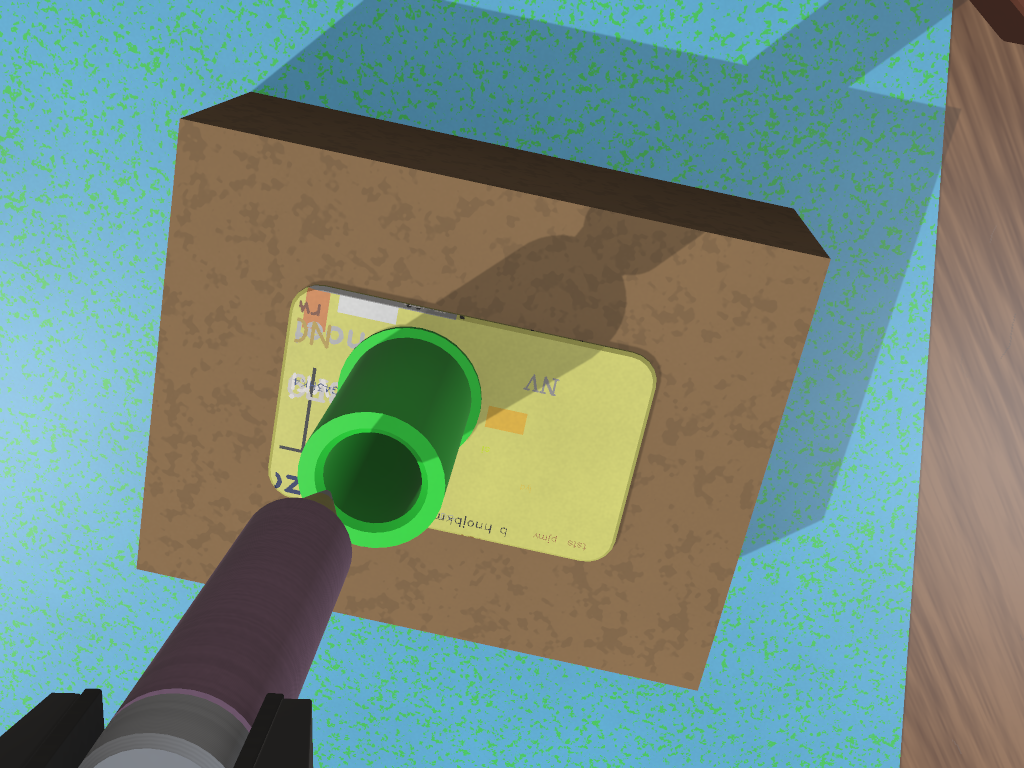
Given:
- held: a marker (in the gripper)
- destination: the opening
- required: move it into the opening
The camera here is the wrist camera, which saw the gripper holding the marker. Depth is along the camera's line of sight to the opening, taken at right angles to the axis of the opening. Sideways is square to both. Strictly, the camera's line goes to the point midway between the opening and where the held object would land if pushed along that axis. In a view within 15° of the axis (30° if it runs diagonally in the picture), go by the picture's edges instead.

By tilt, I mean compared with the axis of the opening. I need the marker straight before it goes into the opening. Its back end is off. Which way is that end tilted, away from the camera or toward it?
Toward the camera.

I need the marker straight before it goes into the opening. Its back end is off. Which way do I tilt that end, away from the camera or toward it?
Away from the camera.

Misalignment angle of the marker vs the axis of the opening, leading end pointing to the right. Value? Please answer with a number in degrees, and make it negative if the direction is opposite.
0

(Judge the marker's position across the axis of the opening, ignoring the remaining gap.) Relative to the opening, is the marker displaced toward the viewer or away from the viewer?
Away from the viewer
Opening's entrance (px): (371, 481)
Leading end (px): (326, 494)
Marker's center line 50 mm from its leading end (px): (261, 616)
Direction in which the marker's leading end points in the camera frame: [0.01, -0.22, 0.97]
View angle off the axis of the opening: 27°
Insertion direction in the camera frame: [0.08, -0.34, 0.94]

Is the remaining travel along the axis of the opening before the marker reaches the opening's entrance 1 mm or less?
Yes
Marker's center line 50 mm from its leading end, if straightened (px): (240, 658)
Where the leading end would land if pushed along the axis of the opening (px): (326, 493)
